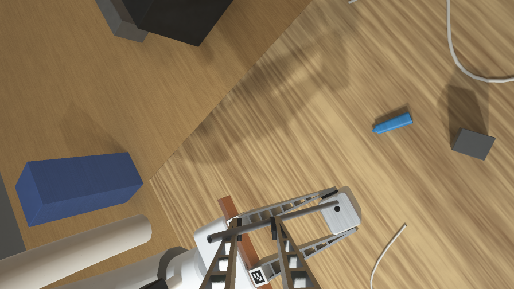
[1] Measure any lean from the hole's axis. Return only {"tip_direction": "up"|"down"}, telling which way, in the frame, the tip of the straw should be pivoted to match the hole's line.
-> {"tip_direction": "down"}

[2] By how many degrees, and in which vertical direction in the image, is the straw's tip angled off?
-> 2° up

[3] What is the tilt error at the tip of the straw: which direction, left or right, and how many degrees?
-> Right, 24°

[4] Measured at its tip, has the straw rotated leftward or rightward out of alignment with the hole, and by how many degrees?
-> Rightward, 24°

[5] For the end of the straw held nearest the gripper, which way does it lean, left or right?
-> left

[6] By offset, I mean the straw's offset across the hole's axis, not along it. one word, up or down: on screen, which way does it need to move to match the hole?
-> down
